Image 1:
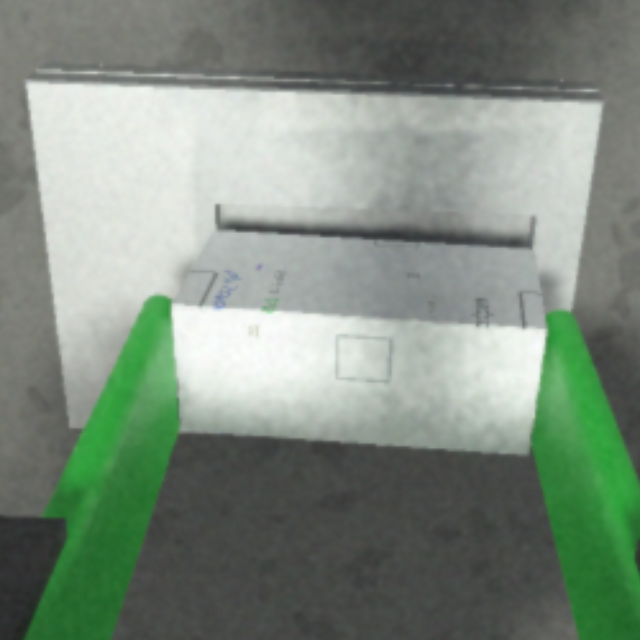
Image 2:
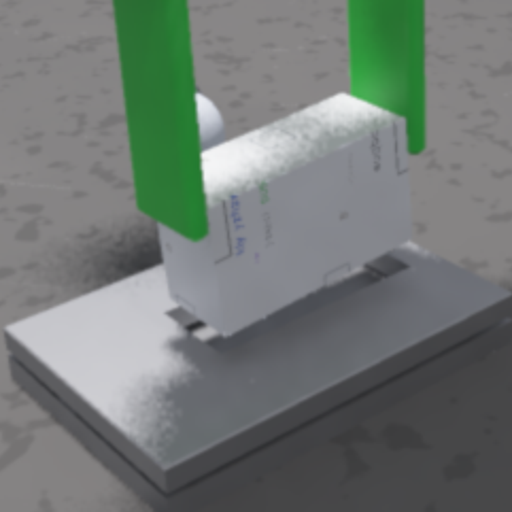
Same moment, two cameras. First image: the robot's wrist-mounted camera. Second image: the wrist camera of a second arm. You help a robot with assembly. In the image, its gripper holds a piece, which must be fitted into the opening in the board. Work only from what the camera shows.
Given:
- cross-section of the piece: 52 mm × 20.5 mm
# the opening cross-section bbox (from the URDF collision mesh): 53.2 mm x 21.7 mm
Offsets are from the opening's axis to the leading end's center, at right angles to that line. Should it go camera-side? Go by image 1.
Yes.
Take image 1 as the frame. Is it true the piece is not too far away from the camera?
No
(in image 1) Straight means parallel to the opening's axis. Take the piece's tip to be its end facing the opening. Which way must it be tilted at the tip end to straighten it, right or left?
left
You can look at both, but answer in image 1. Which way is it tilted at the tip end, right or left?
right
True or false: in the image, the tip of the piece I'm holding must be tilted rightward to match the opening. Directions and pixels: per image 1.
False
